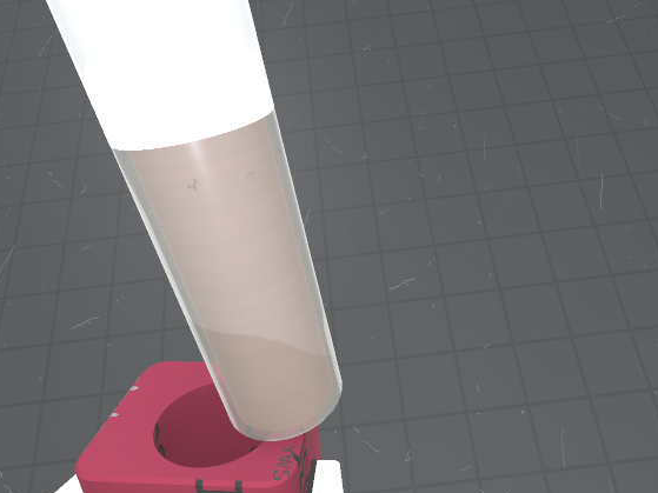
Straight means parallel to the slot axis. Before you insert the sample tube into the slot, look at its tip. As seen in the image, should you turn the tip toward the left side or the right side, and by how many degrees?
The left side, 10 degrees

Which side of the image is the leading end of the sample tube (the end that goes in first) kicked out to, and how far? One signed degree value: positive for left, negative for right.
-10°

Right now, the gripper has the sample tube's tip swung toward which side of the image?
Right

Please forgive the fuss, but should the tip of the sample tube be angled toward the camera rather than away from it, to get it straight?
Yes

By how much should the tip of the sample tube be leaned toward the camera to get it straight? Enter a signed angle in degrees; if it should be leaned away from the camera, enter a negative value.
3°

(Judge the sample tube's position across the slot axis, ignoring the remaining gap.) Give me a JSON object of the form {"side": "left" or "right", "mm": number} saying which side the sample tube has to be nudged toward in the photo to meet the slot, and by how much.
{"side": "left", "mm": 16.5}

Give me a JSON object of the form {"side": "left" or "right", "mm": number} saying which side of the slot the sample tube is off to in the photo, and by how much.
{"side": "right", "mm": 16.5}
